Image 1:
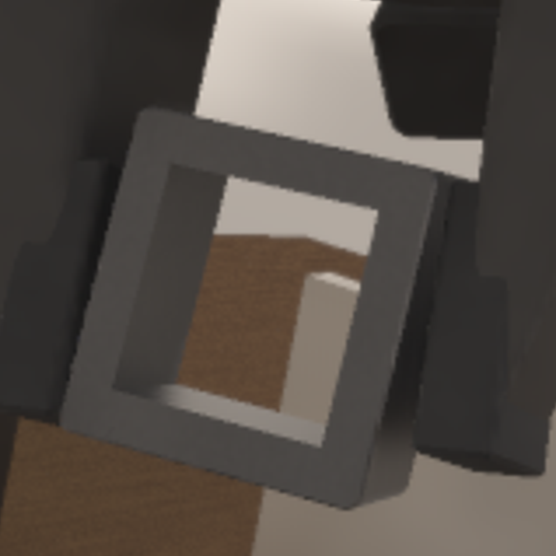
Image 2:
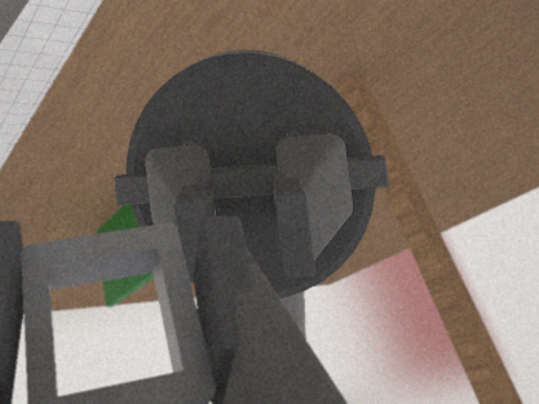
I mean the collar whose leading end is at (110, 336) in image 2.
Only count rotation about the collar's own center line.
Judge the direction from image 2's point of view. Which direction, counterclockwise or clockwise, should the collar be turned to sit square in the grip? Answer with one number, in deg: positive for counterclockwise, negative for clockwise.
-9

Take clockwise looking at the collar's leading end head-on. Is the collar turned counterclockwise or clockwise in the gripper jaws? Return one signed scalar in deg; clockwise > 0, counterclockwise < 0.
9

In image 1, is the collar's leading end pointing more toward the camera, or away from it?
toward
